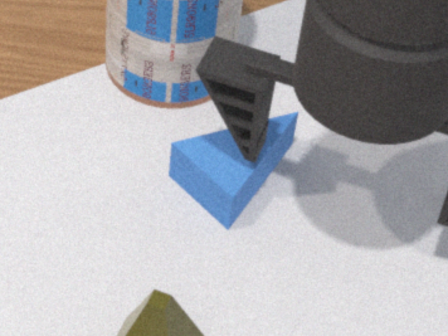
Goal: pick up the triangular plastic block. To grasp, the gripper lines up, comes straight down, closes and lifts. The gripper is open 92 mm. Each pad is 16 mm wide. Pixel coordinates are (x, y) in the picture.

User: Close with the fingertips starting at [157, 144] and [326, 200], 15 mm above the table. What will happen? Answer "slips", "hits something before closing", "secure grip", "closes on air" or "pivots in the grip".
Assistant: secure grip
